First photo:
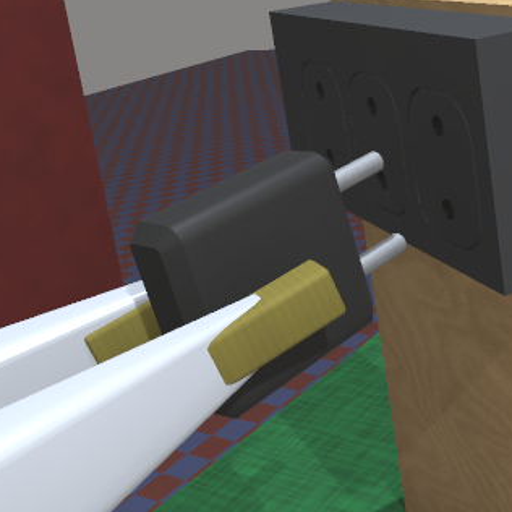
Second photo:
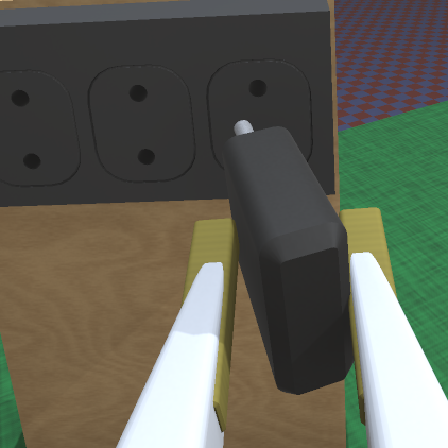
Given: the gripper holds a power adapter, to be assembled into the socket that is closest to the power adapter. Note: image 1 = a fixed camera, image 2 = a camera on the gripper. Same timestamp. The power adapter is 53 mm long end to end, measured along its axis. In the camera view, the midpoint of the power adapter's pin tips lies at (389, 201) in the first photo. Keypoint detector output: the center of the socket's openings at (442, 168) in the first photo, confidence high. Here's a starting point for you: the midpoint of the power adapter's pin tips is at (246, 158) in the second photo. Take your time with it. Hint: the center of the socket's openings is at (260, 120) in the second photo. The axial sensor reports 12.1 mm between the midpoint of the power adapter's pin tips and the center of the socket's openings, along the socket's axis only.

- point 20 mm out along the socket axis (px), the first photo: (358, 192)
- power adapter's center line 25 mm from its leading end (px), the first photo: (298, 254)
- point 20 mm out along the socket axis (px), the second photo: (256, 155)
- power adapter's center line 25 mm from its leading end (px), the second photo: (272, 221)
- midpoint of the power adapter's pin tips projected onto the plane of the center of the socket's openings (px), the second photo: (249, 137)
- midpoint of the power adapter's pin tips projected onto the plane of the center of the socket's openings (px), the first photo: (438, 186)
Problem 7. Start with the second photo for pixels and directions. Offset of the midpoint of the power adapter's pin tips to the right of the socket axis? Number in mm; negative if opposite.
-2
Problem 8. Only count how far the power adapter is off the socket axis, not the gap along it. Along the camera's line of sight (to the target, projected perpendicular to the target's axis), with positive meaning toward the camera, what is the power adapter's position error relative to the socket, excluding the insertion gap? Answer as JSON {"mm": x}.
{"mm": -5}
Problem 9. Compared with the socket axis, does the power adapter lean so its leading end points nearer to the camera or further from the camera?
nearer
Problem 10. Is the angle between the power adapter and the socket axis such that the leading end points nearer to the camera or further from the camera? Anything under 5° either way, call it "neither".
neither
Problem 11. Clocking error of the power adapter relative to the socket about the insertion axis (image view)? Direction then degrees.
CCW 3 deg
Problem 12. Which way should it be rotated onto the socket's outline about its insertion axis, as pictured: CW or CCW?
CW
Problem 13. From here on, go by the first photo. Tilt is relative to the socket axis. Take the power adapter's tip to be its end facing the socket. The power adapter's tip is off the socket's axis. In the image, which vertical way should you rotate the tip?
Down
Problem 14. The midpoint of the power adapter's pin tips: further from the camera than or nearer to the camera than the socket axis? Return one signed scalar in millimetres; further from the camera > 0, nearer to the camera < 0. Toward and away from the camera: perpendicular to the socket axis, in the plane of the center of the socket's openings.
5
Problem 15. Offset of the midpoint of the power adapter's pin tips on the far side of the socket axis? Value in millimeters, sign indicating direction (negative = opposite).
5
